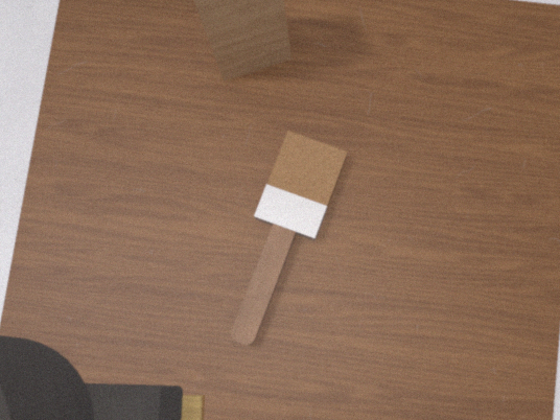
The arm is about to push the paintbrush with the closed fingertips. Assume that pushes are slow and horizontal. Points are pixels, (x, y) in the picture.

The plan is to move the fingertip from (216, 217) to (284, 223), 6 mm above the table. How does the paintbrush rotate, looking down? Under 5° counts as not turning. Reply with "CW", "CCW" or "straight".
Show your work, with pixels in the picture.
In the picture, it goes mostly right.
The center of mass is at (287, 222).
The push's line passes through the center of mass.
Pushing right, through the center of mass, slides it with almost no turn.
Answer: straight
